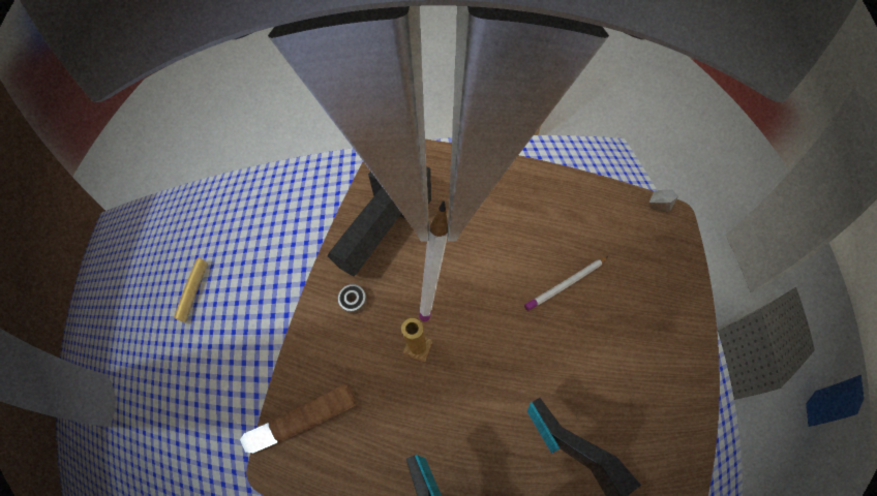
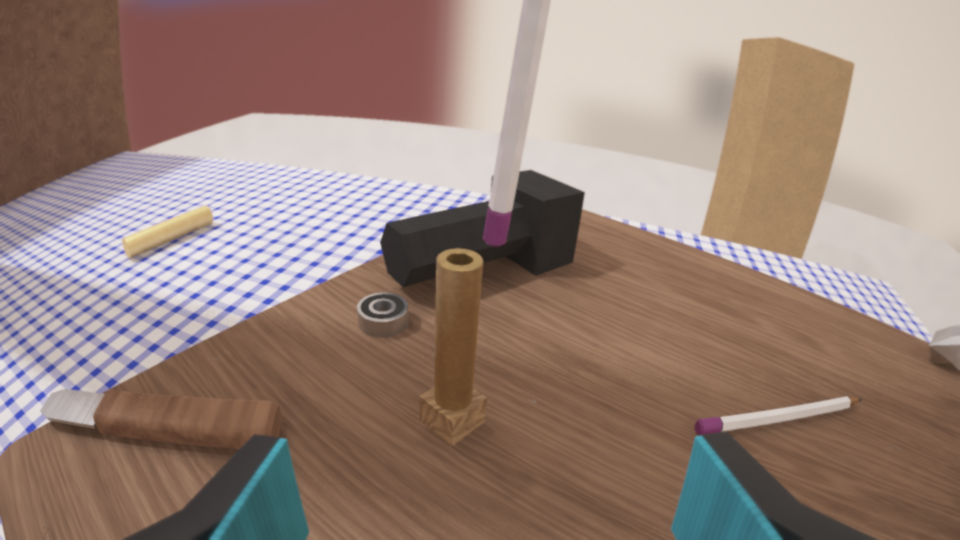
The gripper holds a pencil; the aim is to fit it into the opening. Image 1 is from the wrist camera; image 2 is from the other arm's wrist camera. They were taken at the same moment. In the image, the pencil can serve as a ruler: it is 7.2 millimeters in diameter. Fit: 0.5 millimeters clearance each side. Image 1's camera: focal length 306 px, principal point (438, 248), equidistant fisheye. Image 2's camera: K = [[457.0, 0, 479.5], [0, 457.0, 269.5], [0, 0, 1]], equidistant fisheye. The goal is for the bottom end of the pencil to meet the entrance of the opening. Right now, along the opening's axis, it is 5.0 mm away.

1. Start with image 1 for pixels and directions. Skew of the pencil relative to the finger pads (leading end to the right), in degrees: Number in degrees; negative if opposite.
-5
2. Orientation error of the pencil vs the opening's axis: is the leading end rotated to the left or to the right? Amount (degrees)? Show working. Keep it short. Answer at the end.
Leading end at (424, 316)
50 mm back along its center line: (429, 287)
If it were straight, that would be at (420, 287)
The difference has a component of 8.4 px to the right
At about 2.06 px/mm, that's 8.4 / 2.06 = 4.1 mm
Its back end leans asin(4.1 / 50) = 5° that way, so its leading end points to the left
So: Left, 5 deg
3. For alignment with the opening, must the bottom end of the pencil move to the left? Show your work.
Leading end at (424, 316), opening at (411, 328)
Gap along the axis ≈ 5.0 mm
Pushed straight in, it lands at (424, 318)
Its miss has a component of 14.7 px to the right
Scale that way ≈ 1.54 px/mm
Offset = 14.7 / 1.54 = 9.5 mm
So: Yes
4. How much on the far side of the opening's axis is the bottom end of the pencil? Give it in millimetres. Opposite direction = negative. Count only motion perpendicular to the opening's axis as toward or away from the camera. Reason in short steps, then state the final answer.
Image 1: leading end at (424, 316), opening at (411, 328)
Image 2: leading end at (494, 242), opening at (459, 258)
Let g be the gap along the axis, d the offset away from image 1's camera, and s the offset to the right in image 1
s ≈ 9.5 mm
In image 1 it looks 4.8 mm out along the axis: 0.26 g + 0.96 d - 0.09 s = 4.8
In image 2 it looks 5.6 mm out along the axis: 0.88 g + 0.46 d - 0.1 s = 5.6
Solving: g = 5.1 mm, d = 4.5 mm
So: 4.5
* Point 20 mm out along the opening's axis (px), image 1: (409, 319)
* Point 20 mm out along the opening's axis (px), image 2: (463, 197)
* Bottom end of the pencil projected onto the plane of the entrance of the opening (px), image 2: (492, 256)
